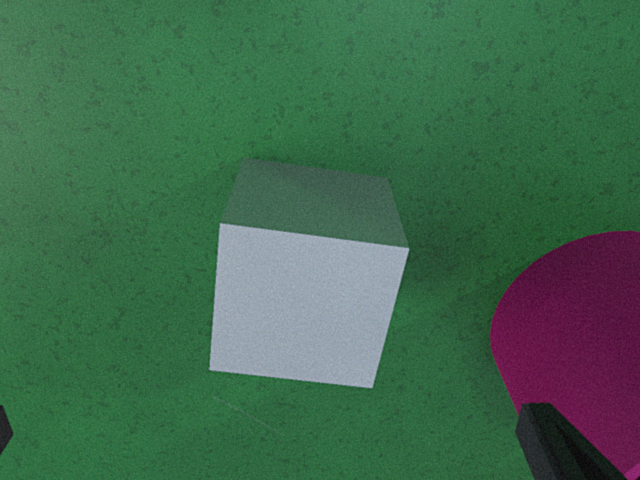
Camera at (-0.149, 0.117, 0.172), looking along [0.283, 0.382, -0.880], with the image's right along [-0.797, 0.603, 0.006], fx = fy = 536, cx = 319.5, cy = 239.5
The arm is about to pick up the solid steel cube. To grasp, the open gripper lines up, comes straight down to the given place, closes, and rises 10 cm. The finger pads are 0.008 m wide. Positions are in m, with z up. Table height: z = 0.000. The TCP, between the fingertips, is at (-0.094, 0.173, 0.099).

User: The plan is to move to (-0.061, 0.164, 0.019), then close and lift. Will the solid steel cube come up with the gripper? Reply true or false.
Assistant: false
